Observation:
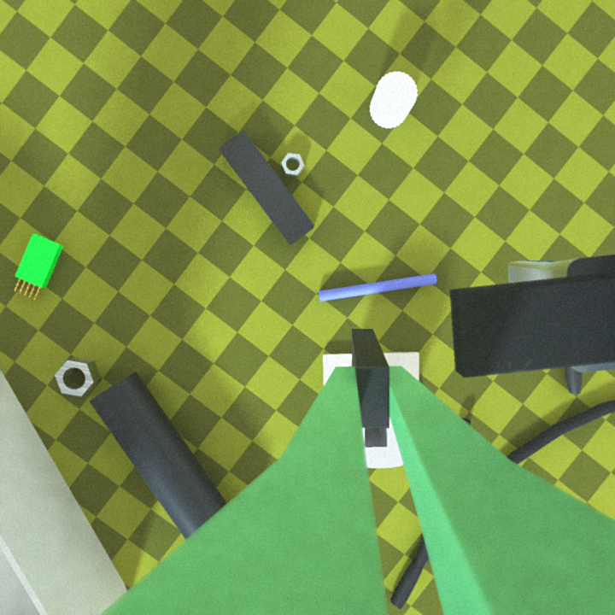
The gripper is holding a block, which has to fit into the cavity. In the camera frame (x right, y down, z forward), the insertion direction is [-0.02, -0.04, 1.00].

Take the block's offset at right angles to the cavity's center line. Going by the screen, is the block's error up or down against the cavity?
The error is up on the screen.
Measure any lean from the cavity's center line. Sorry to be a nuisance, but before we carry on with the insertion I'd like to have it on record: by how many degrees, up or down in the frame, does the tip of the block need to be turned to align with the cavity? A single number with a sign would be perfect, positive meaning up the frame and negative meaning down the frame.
-4°
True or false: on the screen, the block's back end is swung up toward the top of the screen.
False
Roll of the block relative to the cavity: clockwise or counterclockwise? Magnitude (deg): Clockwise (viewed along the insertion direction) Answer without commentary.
0 degrees
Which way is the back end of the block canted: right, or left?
It's canted left.
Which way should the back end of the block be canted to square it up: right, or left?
It should be canted right.
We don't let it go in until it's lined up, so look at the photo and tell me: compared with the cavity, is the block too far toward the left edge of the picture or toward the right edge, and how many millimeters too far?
Toward the left edge, 10.3 mm
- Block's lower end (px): (362, 348)
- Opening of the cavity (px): (375, 427)
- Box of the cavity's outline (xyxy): [364, 408, 387, 447]
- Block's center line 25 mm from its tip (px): (366, 365)
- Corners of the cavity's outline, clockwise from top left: (364, 408), (386, 408), (387, 446), (364, 447)
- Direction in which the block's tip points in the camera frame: [0.08, -0.11, 0.99]
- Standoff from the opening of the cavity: 28.9 mm
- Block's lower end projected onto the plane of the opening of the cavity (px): (352, 339)
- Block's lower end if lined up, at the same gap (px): (389, 453)
